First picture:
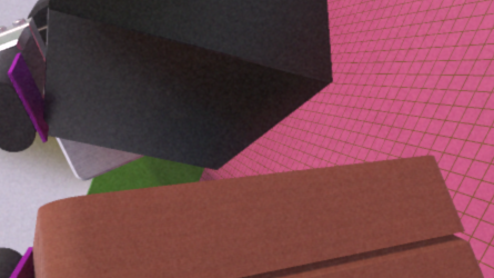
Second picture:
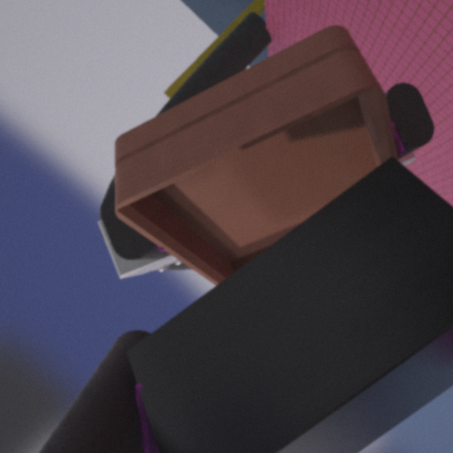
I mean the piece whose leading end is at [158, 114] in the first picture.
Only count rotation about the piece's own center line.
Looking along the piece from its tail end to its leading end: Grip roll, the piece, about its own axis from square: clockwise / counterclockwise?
counterclockwise
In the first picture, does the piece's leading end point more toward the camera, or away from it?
toward
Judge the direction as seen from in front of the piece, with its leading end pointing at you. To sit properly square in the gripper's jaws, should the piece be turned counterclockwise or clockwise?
counterclockwise
